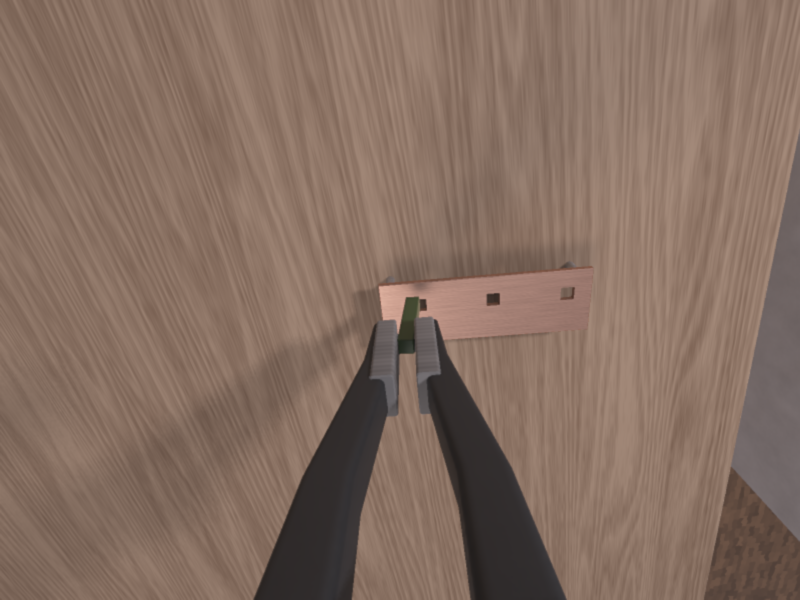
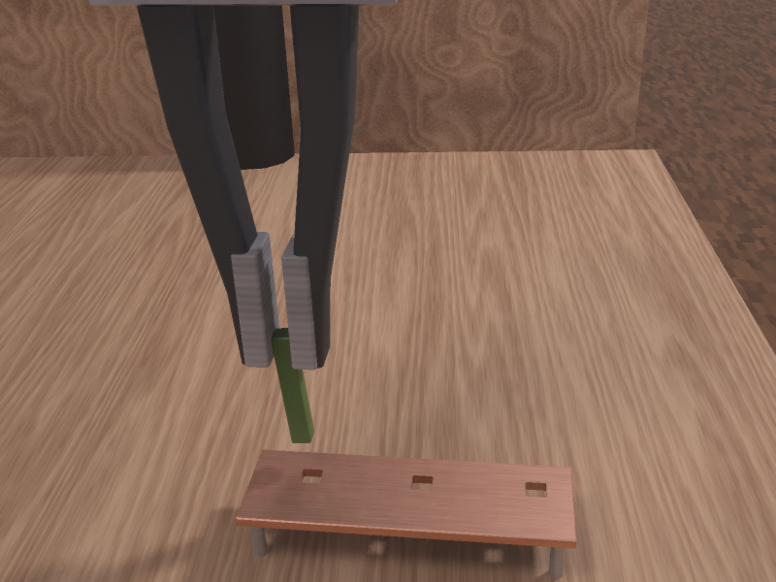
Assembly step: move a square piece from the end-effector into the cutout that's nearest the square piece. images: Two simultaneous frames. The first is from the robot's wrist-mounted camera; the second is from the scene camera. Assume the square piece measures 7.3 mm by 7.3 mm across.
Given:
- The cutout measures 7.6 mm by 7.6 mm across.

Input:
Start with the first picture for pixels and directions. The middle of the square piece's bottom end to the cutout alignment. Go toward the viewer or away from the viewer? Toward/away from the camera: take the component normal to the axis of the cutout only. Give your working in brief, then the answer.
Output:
The first picture: tip at (412, 302), cutout at (420, 305)
The second picture: tip at (303, 437), cutout at (311, 476)
Let g be the gap along the axis, d the offset away from the first picture's camera, and s the offset to the right in the first picture
s ≈ -3.8 mm
In the first picture it looks -1.6 mm out along the axis: 0.43 g + 0.9 d + 0.02 s = -1.6
In the second picture it looks 14.1 mm out along the axis: 0.76 g - 0.62 d - 0.19 s = 14.1
Solving: g = 11.7 mm, d = -7.3 mm
Final answer: Away
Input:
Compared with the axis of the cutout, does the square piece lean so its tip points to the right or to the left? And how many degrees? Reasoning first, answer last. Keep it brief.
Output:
Tip at (412, 302)
30 mm back along its center line: (408, 329)
If it were straight, that would be at (413, 329)
The difference has a component of 5.4 px to the left
At about 2.14 px/mm, that's 5.4 / 2.14 = 2.5 mm
Its back end leans asin(2.5 / 30) = 5° that way, so its tip points to the right
Final answer: 5 degrees right
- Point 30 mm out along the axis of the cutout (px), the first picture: (421, 330)
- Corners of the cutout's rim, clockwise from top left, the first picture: (412, 299), (426, 298), (427, 310), (413, 311)
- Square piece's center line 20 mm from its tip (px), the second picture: (294, 393)
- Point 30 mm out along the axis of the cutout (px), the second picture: (305, 410)
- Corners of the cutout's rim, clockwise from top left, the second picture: (303, 468), (323, 469), (319, 483), (299, 482)
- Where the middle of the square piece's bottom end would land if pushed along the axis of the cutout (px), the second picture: (305, 462)
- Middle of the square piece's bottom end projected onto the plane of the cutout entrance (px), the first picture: (412, 293)
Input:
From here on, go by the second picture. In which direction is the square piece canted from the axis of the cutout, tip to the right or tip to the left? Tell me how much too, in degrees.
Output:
5 degrees right
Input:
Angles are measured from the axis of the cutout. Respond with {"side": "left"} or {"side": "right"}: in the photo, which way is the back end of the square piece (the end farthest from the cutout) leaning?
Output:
{"side": "left"}
